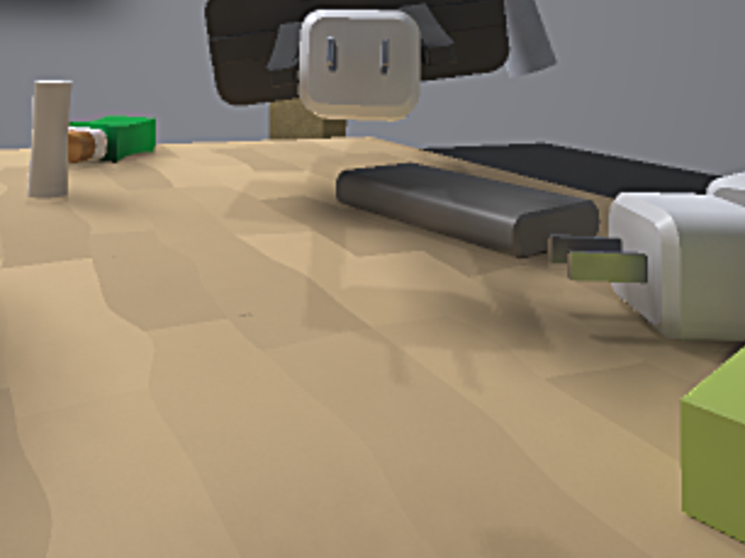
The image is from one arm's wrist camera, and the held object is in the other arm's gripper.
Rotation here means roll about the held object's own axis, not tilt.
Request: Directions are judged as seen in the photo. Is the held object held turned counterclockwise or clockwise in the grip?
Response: Clockwise
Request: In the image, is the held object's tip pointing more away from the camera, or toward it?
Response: Toward
